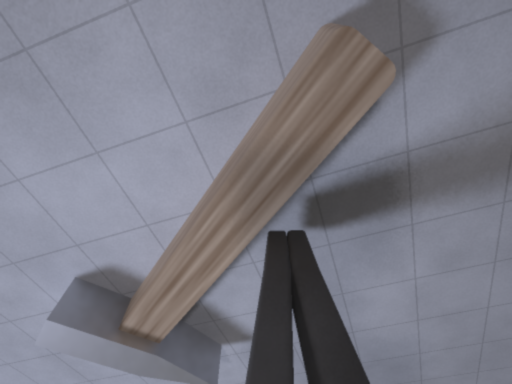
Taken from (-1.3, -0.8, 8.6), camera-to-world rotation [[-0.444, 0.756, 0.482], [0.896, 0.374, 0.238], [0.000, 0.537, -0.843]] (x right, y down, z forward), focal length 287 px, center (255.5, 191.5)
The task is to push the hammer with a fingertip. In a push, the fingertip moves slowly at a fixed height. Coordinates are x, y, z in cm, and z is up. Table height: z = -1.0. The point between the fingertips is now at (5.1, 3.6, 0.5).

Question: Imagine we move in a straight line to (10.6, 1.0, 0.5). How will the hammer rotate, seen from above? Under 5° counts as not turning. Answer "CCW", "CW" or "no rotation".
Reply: CCW

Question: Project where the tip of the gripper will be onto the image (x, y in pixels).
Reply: (176, 309)
